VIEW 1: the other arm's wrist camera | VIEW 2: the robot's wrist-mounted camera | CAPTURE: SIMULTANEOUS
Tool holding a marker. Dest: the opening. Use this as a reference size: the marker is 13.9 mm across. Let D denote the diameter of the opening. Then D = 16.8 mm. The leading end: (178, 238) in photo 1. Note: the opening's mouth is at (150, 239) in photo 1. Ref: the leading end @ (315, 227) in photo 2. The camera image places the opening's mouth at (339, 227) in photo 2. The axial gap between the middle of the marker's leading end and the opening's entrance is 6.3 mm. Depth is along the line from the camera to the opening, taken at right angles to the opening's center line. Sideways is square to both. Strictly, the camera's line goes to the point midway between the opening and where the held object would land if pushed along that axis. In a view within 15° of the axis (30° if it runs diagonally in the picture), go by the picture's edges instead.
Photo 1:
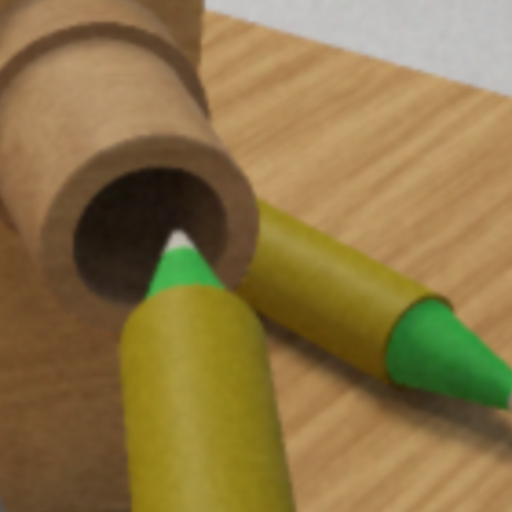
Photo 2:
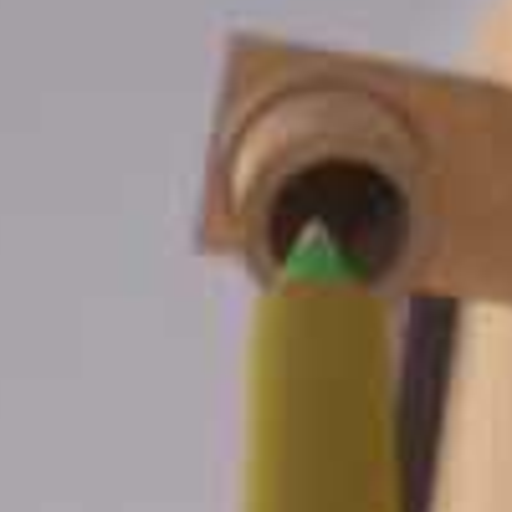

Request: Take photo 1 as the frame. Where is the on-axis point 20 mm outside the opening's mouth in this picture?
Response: (204, 330)

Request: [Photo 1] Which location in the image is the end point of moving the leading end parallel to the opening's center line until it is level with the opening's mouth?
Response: (161, 211)

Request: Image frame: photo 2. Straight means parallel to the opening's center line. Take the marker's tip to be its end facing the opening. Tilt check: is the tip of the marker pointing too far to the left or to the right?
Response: right

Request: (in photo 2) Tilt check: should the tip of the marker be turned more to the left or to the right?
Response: left

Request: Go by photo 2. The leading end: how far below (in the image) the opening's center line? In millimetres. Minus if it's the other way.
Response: -1.6

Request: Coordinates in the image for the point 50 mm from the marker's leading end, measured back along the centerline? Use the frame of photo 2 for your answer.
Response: (315, 490)

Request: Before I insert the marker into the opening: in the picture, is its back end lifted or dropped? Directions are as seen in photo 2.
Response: Dropped

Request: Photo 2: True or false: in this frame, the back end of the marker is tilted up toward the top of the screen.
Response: False

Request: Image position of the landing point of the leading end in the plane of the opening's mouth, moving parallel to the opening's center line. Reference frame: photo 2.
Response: (313, 214)

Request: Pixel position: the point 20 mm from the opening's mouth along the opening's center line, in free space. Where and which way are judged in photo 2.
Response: (350, 274)

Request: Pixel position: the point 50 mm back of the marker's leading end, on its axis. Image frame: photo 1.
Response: (211, 495)
